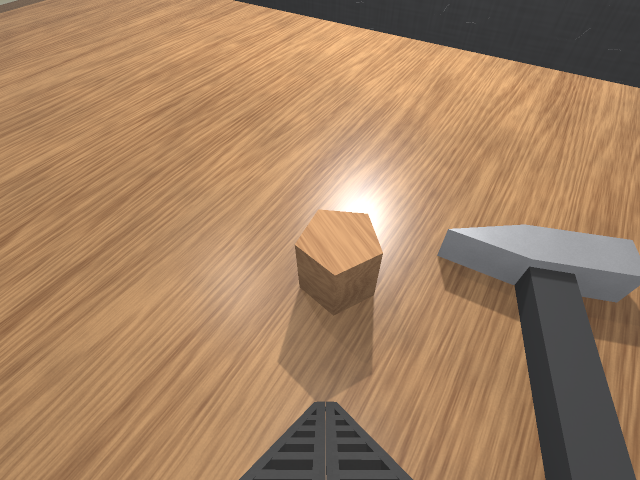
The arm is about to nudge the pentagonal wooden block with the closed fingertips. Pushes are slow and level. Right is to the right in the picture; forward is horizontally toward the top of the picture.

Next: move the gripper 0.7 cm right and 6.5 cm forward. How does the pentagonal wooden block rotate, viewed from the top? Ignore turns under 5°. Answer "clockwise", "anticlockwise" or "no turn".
no turn

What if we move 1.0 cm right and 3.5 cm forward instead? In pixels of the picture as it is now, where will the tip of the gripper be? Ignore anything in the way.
(344, 328)

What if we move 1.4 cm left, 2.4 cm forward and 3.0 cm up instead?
(291, 323)
